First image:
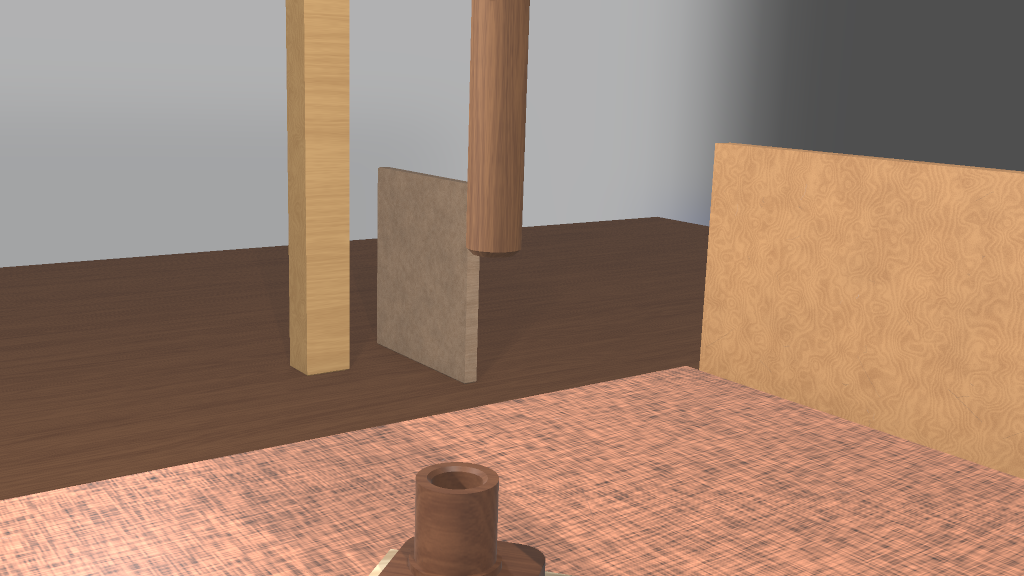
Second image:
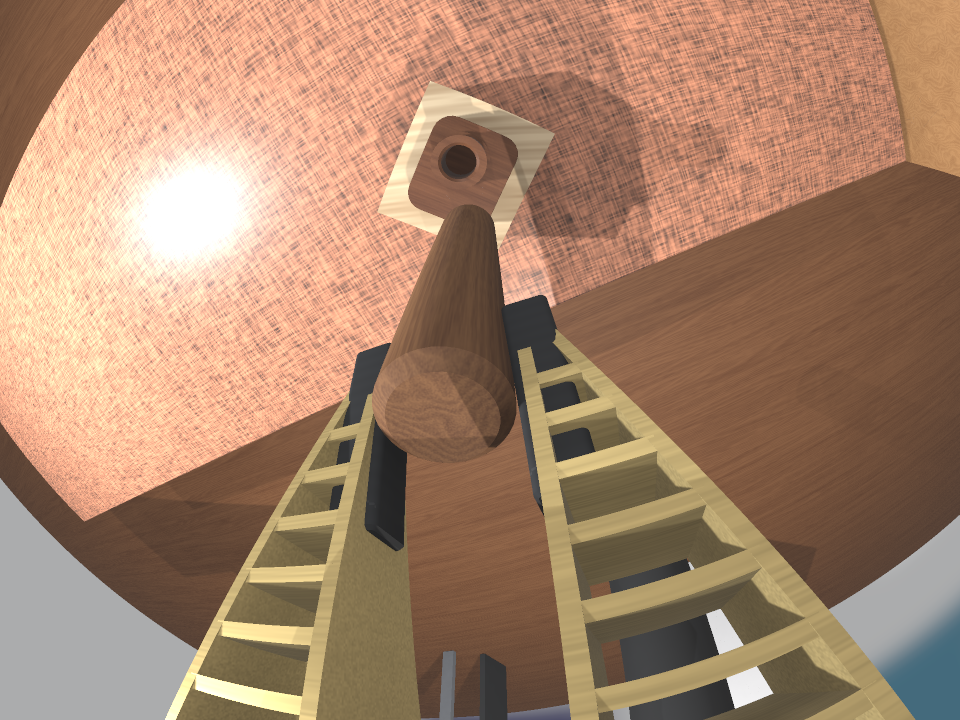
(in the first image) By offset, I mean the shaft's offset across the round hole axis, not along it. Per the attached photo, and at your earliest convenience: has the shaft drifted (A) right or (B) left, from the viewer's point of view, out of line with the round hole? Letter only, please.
A

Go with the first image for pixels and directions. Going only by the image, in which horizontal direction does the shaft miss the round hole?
Rightward

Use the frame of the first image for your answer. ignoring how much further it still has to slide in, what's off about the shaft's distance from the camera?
it's too close

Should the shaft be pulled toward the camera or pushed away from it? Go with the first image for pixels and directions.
pushed

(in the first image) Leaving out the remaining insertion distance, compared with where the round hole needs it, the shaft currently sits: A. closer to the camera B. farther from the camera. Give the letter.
A
